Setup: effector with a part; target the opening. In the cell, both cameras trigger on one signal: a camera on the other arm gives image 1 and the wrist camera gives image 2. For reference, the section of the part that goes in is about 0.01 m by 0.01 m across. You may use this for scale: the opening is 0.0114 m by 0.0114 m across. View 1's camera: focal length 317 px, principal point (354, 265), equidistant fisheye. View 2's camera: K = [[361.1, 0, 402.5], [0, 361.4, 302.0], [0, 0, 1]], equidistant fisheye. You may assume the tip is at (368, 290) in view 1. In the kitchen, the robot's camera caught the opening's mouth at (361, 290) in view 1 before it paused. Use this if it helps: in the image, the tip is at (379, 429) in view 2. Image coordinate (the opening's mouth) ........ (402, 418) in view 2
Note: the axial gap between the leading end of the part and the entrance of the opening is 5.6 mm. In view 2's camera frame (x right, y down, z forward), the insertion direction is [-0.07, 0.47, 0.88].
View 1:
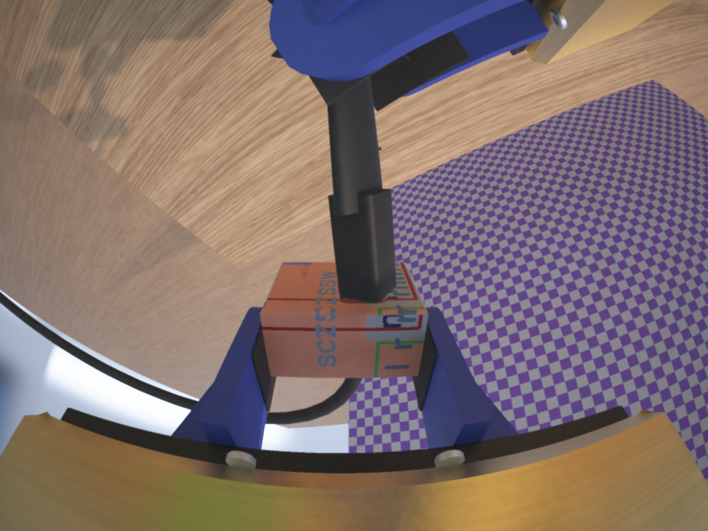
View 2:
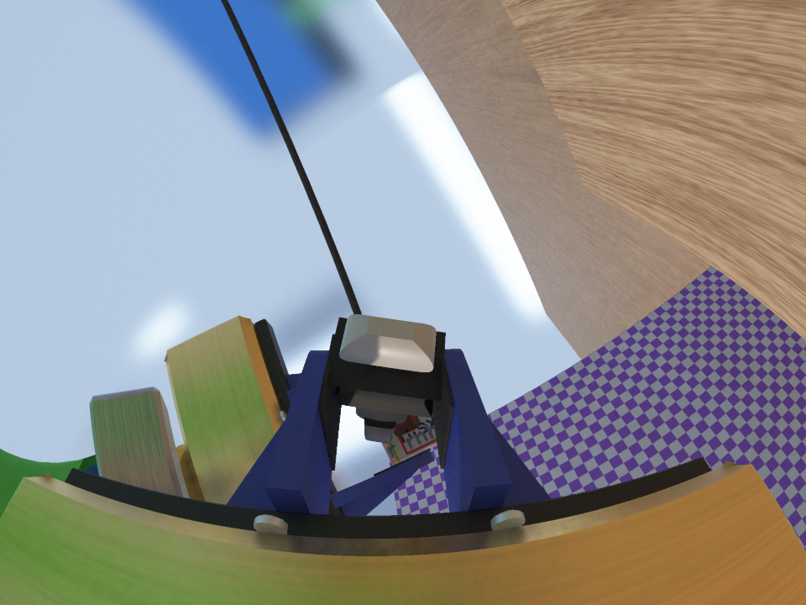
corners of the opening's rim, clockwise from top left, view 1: (339, 280), (381, 280), (386, 301), (339, 302)
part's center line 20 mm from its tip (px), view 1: (360, 198)
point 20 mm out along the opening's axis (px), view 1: (364, 213)
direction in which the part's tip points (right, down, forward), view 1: [0.09, 0.94, 0.34]
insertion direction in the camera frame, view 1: [-0.01, 0.91, 0.40]
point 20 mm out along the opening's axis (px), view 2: (406, 409)
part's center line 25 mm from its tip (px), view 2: (381, 408)
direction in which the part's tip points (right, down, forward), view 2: [-0.09, 0.57, 0.82]
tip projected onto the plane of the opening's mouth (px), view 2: (379, 431)
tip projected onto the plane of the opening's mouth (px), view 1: (367, 312)

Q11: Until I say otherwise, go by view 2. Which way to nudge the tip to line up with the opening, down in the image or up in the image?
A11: up

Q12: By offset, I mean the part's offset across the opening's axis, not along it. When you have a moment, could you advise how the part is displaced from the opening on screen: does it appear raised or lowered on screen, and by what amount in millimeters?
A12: Lowered, 5 mm

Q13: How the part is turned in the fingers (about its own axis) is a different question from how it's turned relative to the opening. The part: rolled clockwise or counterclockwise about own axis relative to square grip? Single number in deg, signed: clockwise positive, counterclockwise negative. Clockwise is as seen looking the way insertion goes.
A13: 9

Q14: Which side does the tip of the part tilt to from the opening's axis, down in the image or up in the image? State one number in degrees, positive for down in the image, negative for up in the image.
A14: 7

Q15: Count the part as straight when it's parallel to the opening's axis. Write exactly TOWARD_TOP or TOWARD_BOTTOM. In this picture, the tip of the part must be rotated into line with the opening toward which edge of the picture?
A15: TOWARD_TOP

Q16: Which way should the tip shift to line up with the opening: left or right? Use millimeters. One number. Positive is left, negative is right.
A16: -9

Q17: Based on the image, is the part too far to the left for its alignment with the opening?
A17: Yes

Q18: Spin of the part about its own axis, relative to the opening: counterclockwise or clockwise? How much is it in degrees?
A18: 33° clockwise

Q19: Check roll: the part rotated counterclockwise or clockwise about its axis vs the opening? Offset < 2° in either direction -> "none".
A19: clockwise

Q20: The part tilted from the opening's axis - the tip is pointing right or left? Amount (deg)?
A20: 1° left

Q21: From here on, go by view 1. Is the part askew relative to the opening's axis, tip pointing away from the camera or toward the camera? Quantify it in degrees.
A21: 4° toward

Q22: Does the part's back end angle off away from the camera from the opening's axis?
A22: yes
